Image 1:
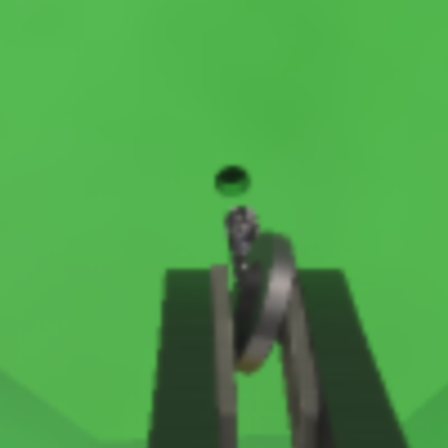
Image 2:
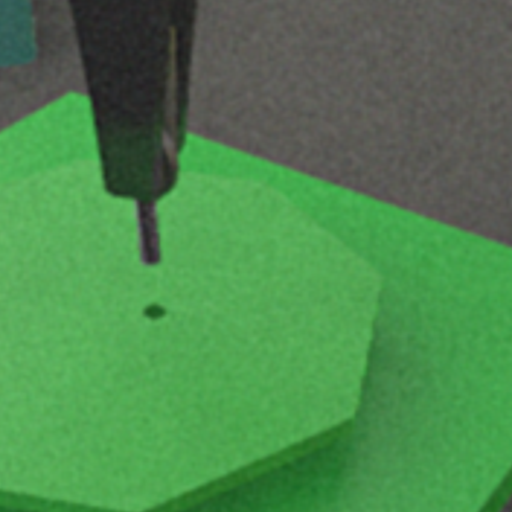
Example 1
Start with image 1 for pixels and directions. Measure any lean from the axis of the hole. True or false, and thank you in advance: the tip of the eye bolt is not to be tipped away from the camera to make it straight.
True
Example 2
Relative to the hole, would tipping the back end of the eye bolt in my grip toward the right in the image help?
No
